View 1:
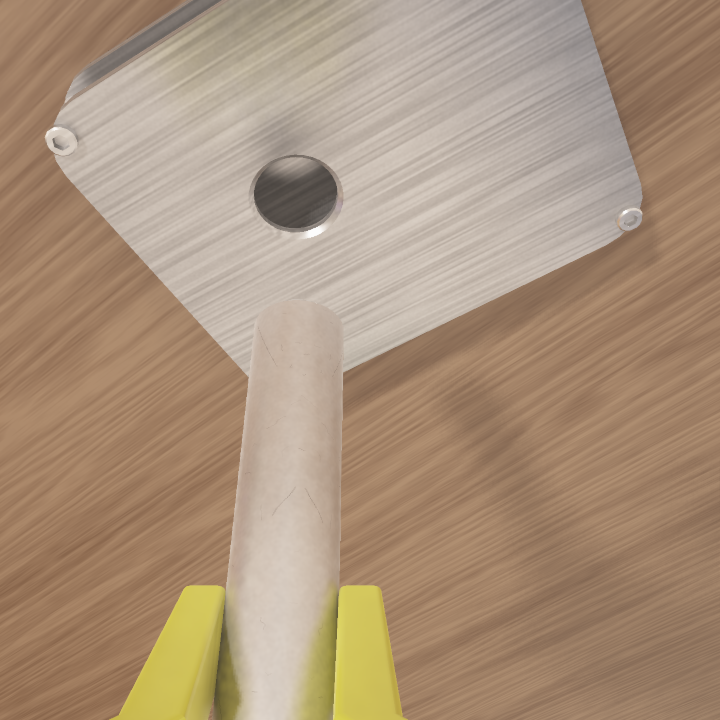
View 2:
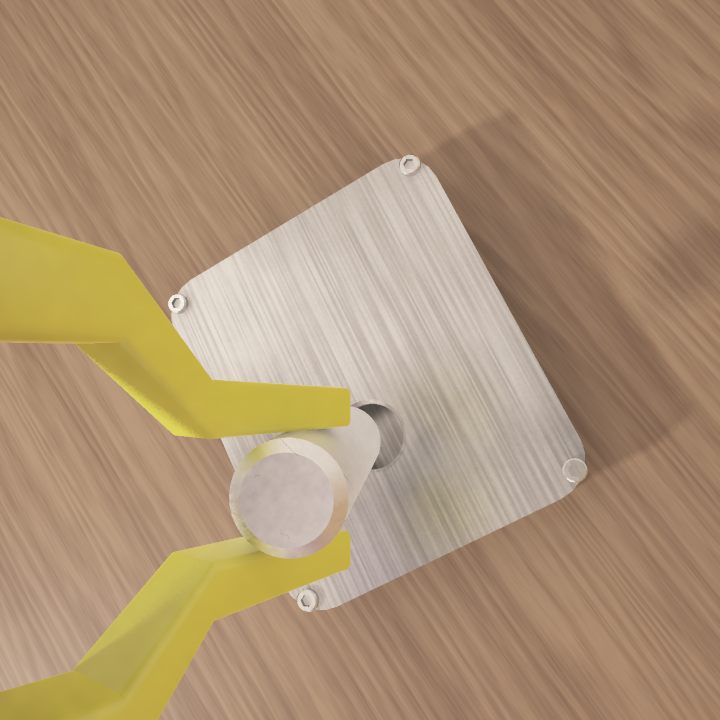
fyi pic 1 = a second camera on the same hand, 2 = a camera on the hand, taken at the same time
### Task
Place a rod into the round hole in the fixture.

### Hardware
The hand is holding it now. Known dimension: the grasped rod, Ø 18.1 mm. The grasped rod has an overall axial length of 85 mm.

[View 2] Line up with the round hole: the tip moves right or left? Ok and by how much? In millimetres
Left, 5.1 mm
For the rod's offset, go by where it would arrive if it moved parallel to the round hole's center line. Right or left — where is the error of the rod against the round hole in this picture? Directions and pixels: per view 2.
Right
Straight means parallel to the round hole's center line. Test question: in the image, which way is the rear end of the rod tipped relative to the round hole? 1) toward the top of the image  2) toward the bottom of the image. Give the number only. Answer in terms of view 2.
2
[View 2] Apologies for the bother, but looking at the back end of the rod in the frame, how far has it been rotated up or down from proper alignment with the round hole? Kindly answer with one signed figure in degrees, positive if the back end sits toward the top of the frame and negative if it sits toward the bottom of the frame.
-7°
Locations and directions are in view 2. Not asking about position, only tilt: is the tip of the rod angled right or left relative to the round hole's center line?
Left
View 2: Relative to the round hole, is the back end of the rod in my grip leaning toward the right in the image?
Yes
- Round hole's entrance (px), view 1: (296, 198)
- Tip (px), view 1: (299, 322)
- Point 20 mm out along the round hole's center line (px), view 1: (301, 243)
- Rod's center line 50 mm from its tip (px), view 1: (285, 551)
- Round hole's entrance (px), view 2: (370, 436)
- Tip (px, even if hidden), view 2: (345, 440)
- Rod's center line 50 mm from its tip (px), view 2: (318, 467)
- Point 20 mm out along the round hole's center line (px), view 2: (351, 434)
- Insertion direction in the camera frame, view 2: [0.28, 0.11, 0.95]
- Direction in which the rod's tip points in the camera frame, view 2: [0.09, 0.00, 1.00]
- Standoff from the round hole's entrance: 41.9 mm
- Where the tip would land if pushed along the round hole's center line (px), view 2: (386, 442)
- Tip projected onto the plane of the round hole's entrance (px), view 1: (290, 217)
